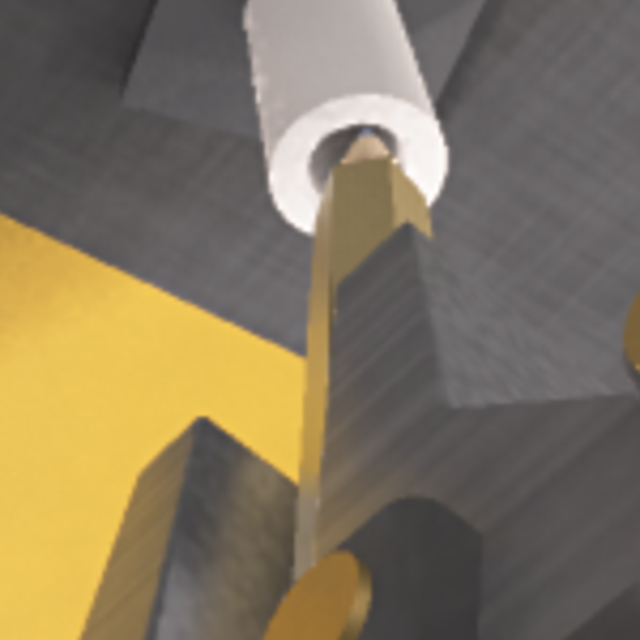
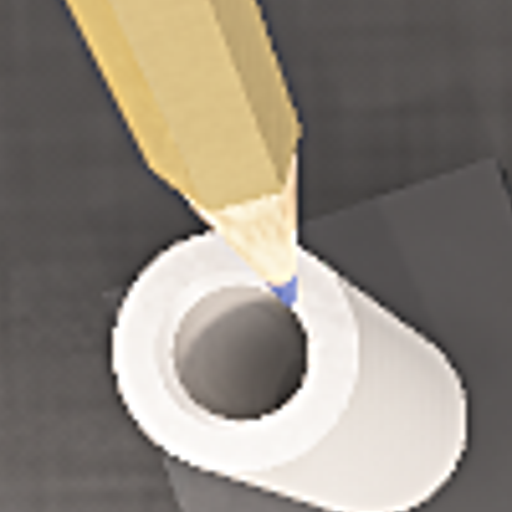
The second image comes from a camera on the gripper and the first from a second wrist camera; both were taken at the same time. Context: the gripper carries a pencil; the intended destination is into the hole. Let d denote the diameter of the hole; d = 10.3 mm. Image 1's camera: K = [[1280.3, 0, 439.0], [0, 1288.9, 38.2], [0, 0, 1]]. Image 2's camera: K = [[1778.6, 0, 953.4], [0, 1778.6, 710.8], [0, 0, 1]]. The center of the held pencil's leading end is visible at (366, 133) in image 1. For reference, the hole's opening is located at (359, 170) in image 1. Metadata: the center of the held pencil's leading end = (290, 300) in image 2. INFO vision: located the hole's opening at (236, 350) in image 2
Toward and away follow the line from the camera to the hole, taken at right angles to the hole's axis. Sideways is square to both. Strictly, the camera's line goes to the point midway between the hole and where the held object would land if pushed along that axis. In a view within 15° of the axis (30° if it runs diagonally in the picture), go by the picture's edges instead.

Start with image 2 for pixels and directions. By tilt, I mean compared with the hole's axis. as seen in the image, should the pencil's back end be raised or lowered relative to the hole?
it should be lowered.
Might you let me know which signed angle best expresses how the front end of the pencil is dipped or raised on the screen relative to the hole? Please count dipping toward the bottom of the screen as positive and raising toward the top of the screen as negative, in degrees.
+18°
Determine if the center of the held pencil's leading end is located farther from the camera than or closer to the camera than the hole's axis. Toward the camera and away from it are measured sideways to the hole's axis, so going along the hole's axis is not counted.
closer
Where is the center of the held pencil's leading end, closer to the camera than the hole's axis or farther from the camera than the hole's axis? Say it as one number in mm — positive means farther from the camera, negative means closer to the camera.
-2.3
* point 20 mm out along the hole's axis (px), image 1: (393, 305)
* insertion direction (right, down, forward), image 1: [-0.20, -0.51, 0.84]
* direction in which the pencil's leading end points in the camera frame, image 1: [-0.07, -0.25, 0.97]
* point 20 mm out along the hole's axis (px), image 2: (115, 288)
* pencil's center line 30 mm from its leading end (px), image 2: (179, 38)
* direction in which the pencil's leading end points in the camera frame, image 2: [-0.14, 0.29, 0.95]
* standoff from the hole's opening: 1.7 mm
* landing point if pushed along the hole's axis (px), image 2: (298, 305)
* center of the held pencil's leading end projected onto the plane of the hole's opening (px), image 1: (364, 123)
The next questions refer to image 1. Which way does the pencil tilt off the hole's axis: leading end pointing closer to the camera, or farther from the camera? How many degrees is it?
farther, 18°
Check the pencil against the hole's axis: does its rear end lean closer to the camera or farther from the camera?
closer
